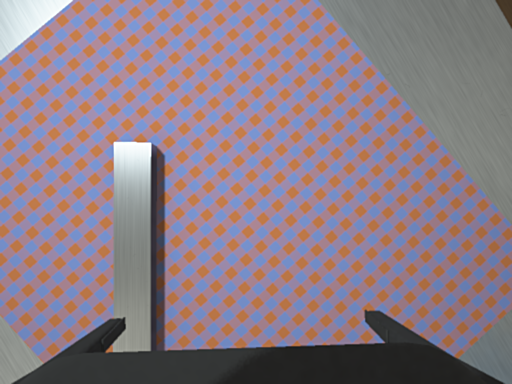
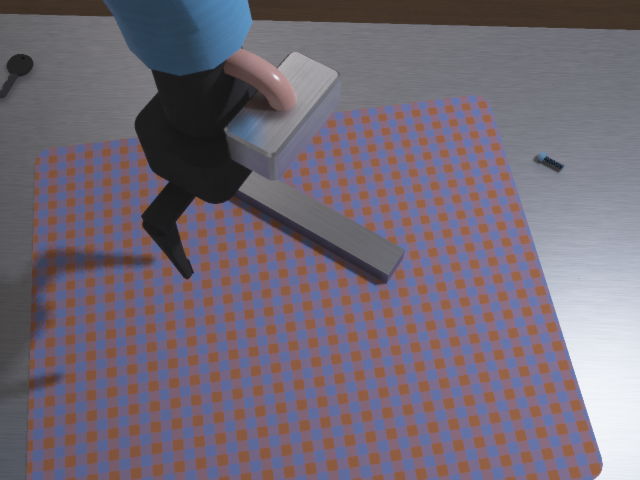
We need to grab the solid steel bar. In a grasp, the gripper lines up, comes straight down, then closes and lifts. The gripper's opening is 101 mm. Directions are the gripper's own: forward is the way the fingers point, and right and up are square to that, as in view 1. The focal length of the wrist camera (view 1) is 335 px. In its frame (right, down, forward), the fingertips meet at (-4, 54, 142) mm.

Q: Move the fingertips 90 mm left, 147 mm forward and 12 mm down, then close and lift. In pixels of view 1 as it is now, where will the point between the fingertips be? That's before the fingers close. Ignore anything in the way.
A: (139, 272)

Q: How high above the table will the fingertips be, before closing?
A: 7 mm

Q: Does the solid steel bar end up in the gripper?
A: Yes.

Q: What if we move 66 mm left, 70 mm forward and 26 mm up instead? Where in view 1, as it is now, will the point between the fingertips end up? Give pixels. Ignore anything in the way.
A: (139, 238)

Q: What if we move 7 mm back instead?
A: (246, 326)

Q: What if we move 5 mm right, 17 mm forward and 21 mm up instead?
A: (255, 262)

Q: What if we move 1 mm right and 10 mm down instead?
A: (248, 341)

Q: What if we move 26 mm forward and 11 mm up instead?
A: (246, 277)

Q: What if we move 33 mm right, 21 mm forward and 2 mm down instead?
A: (314, 304)

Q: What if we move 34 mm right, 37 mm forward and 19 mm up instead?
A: (308, 257)

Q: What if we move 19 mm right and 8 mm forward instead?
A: (288, 311)
